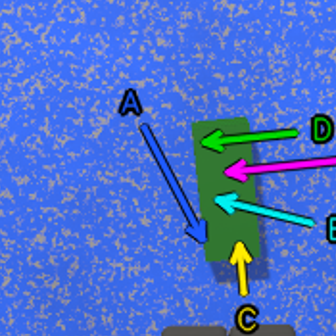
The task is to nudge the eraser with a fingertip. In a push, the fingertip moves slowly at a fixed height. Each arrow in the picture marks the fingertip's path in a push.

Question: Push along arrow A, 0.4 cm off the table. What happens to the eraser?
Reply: It slides, and turns counterclockwise by about 10° (seen from above).
